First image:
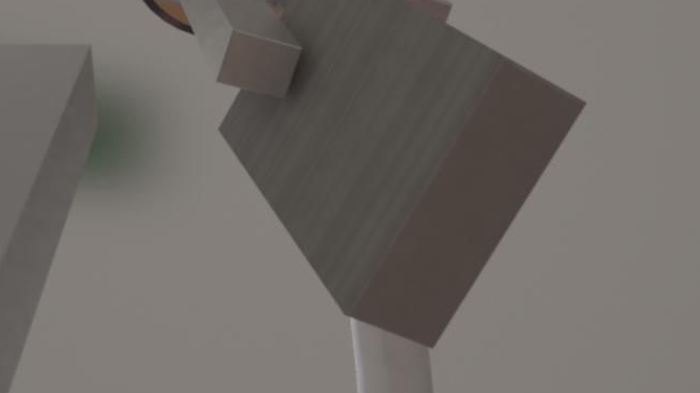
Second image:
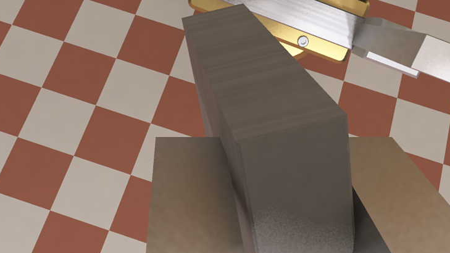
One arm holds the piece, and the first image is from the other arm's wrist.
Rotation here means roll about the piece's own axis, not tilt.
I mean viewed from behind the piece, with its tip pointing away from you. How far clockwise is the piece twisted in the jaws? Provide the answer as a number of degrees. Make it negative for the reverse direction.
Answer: -12

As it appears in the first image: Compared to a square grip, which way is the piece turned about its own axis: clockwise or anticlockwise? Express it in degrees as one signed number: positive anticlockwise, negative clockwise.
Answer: -12

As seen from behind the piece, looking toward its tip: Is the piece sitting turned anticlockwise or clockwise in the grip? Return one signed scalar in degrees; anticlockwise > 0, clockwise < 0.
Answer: 12
